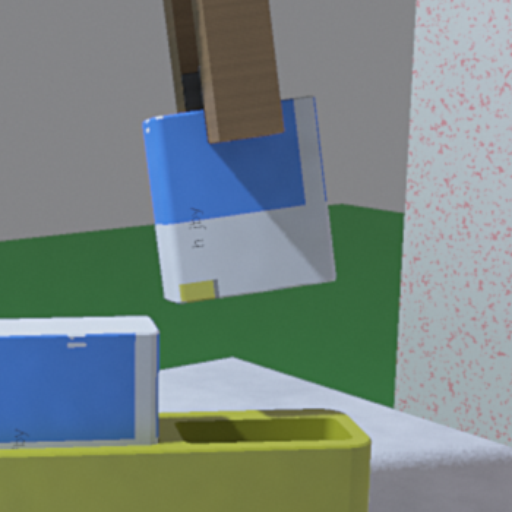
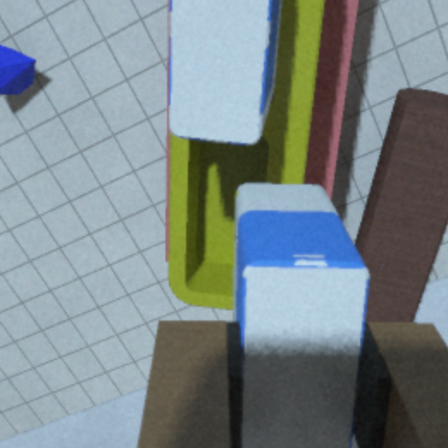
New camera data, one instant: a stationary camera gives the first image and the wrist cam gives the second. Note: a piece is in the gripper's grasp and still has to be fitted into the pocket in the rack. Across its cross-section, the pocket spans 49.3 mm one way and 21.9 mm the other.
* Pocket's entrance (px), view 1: [261, 430]
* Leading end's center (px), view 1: [249, 290]
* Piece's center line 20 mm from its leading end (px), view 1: [241, 224]
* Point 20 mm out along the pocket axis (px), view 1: [263, 364]
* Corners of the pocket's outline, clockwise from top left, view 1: [172, 421], [334, 417], [356, 439], [184, 444]
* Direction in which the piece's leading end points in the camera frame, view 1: [0.14, 0.99, 0.10]
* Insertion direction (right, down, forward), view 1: [0.01, 0.97, 0.22]
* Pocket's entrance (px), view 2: [224, 218]
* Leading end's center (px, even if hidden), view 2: [277, 283]
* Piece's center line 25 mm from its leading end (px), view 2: [285, 325]
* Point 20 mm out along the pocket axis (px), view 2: [214, 247]
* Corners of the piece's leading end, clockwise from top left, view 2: [238, 185], [324, 187], [311, 371], [234, 370]
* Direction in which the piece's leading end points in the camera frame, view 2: [-0.05, -0.45, 0.89]
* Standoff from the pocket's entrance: 38 mm
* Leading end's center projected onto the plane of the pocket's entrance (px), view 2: [286, 222]
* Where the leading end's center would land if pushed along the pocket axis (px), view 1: [245, 412]
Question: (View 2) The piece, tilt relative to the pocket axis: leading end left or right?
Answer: Left
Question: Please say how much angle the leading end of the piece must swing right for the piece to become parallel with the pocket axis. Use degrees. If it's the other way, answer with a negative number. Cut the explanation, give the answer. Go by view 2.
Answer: 6
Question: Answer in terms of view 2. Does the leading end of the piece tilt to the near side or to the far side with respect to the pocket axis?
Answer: Far side
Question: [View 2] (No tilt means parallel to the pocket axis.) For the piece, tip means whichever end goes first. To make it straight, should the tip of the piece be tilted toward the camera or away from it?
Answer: The tip should be tilted 8° toward the camera.
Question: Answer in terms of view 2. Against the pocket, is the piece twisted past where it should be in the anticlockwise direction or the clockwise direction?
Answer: anticlockwise
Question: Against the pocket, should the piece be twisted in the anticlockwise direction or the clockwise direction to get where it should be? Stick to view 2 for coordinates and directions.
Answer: clockwise
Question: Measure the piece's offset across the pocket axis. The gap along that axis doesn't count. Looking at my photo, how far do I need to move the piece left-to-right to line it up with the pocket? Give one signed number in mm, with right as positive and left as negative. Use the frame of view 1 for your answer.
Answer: +5 mm
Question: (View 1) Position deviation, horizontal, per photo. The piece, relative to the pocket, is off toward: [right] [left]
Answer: Left
